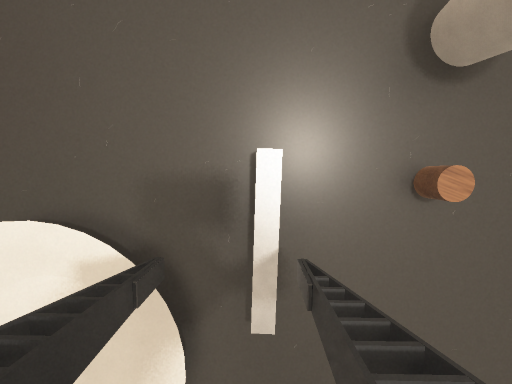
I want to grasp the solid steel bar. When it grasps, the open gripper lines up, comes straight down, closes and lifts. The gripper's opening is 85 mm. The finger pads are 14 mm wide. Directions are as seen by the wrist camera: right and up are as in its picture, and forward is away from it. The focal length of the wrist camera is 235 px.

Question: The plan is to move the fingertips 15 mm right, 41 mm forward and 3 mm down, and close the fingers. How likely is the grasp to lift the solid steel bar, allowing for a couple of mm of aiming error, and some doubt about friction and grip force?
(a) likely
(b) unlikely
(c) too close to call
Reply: c

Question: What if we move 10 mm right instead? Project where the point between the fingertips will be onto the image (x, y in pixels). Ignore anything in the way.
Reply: (245, 268)

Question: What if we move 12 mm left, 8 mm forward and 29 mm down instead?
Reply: (213, 306)
